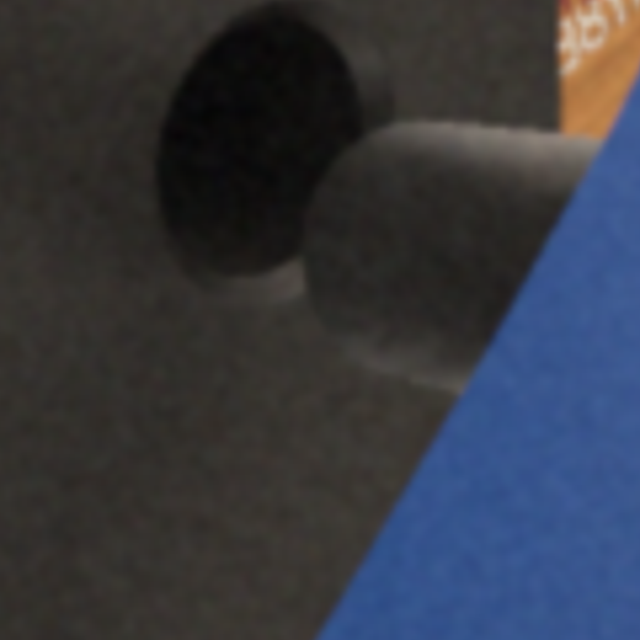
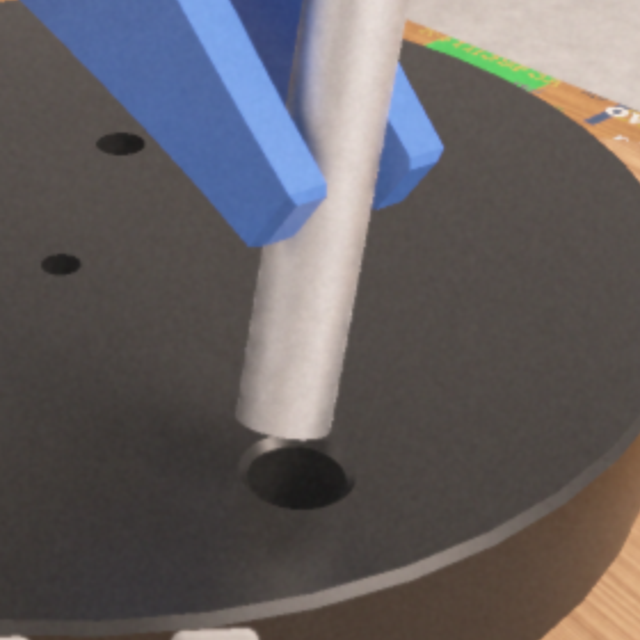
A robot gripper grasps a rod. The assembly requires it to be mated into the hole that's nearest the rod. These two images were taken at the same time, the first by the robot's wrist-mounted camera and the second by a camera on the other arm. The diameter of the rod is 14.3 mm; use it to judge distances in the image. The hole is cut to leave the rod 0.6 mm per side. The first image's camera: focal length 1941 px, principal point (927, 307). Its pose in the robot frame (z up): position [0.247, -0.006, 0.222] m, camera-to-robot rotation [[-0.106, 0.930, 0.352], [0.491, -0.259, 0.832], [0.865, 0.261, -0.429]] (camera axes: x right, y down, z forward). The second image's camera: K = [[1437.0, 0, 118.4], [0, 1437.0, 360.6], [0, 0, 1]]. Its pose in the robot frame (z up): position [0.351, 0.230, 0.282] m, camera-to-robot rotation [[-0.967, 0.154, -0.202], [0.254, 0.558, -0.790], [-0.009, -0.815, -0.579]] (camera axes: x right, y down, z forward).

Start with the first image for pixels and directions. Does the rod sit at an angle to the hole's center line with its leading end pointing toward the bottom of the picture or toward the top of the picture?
down
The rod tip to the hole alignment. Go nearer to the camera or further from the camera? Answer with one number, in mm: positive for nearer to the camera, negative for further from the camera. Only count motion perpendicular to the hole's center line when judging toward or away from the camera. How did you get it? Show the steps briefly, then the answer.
The first image: leading end at (421, 249), hole at (282, 154)
The second image: leading end at (282, 422), hole at (297, 470)
Let g be the gap along the axis, d the offset away from the first image's camera, and s the offset downward in the first image
s ≈ 2.7 mm
In the first image it looks 8.5 mm out along the axis: 0.72 g + 0.7 d - 0.01 s = 8.5
In the second image it looks 7.1 mm out along the axis: 0.77 g - 0.64 d + 0.02 s = 7.1
Solving: g = 10.4 mm, d = 1.5 mm
Answer: 1.5
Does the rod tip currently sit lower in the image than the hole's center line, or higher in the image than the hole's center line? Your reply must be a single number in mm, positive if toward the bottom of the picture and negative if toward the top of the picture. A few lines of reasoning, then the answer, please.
Leading end at (421, 249), hole at (282, 154)
Gap along the axis ≈ 10.4 mm
Pushed straight in, it lands at (286, 204)
Its miss has a component of 46.9 px toward the bottom of the picture
Scale that way ≈ 17.32 px/mm
Offset = 46.9 / 17.32 = 2.7 mm
Answer: 2.7
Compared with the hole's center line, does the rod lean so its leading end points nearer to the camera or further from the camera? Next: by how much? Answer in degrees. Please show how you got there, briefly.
Leading end at (421, 249)
10 mm back along its center line: (521, 267)
If it were straight, that would be at (561, 295)
The difference has a component of 37.8 px nearer to the camera
At about 11.41 px/mm, that's 37.8 / 11.41 = 3.3 mm
Its rear end leans asin(3.3 / 10) = 19° that way, so its leading end points further from the camera
Answer: 19° further
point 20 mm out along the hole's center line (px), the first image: (554, 240)
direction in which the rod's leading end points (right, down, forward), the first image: [-0.70, -0.12, 0.70]
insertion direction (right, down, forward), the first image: [-0.86, -0.26, 0.43]
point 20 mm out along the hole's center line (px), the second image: (305, 365)
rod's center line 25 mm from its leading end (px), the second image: (310, 259)
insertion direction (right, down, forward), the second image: [0.01, 0.82, 0.58]
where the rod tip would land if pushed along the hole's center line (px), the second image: (278, 475)
